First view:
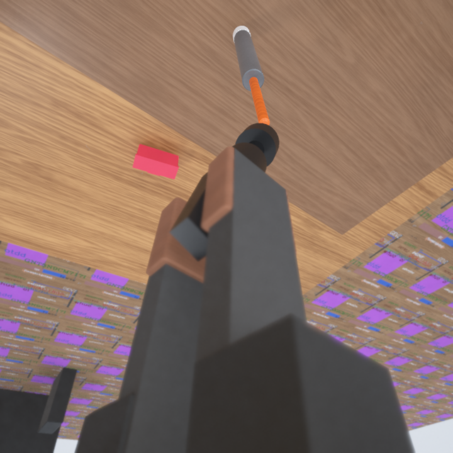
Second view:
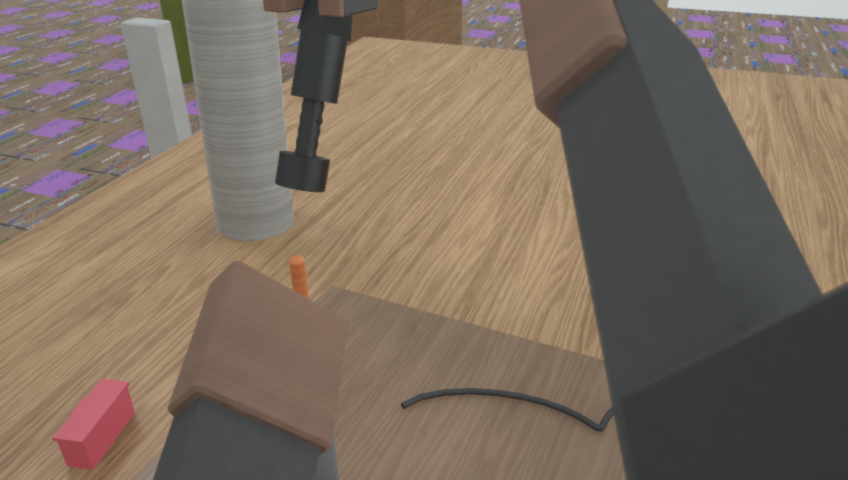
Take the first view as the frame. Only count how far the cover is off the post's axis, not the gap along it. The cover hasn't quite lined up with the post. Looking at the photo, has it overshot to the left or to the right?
It has overshot to the left.
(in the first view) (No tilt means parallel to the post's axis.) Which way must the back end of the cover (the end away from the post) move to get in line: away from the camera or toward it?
Away from the camera
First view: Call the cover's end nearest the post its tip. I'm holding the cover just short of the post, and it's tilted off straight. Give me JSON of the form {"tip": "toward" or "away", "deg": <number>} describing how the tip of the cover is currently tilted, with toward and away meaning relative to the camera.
{"tip": "away", "deg": 20}
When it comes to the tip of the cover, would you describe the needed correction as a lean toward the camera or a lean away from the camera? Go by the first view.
Toward
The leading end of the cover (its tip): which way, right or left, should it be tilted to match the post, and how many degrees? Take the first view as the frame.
Left, 12°
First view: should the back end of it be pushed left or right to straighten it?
right
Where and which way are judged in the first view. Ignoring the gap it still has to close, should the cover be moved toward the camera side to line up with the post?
No
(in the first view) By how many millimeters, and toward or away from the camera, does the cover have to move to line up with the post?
5.1 mm away from the camera.
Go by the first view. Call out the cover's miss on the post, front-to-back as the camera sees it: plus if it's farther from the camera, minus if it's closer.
-5.1 mm
